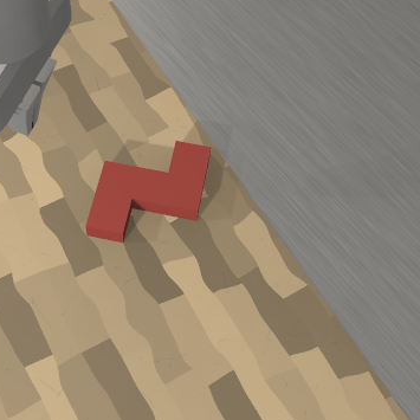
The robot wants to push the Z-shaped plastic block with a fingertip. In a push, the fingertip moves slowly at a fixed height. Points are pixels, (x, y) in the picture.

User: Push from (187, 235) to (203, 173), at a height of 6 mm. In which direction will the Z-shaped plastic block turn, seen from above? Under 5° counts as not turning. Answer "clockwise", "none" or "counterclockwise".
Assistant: counterclockwise

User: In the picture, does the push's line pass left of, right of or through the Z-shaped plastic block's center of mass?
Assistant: Right of it

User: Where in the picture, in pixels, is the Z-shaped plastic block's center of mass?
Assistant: (150, 190)
